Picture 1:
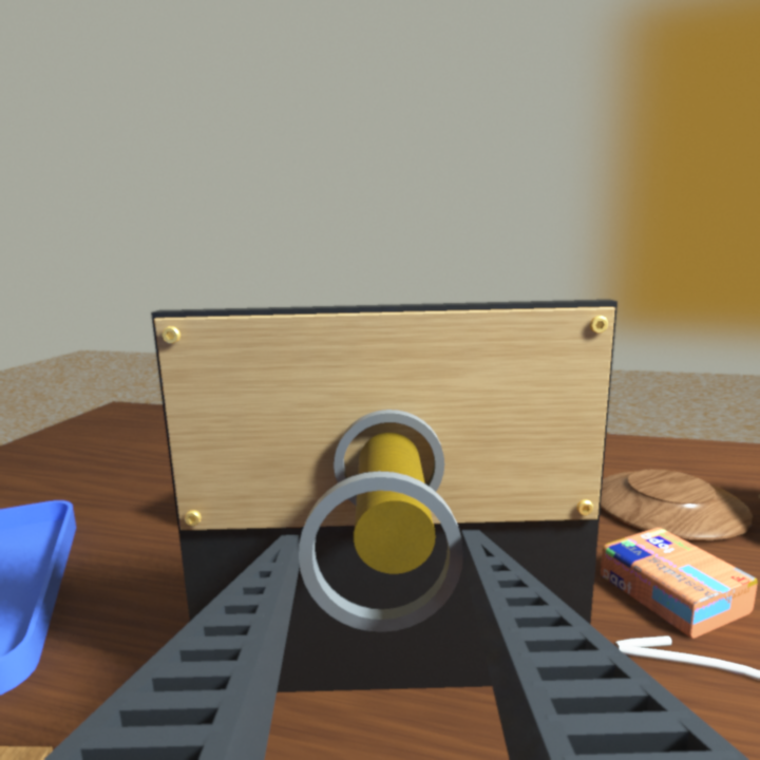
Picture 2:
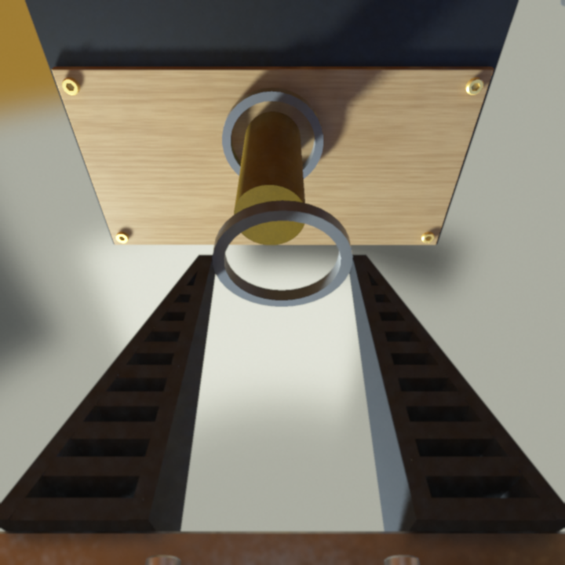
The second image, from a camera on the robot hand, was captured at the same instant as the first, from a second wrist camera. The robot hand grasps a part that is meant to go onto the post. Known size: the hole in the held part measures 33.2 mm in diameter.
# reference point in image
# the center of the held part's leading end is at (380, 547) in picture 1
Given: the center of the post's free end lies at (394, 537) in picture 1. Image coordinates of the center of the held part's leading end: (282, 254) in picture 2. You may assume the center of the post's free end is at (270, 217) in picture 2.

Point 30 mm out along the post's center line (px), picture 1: (399, 609)
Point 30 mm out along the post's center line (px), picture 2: (267, 285)
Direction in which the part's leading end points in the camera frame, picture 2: [-0.01, -0.76, 0.65]
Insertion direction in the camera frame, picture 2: [0.00, -0.69, 0.72]
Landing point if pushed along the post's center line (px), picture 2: (282, 228)
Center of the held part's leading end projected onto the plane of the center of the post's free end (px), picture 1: (380, 523)
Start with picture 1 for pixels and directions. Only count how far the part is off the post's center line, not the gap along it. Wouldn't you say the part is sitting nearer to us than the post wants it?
Yes
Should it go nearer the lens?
No
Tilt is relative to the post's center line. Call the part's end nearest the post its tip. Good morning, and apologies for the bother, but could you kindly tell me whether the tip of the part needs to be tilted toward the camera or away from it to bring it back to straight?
Toward
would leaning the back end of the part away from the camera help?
yes
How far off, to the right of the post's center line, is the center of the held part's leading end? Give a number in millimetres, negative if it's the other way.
-4
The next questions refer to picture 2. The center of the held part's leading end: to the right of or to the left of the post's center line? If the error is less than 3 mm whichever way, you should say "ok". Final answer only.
Right
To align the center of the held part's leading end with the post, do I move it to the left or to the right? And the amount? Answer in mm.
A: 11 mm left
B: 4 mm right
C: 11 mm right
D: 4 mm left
D
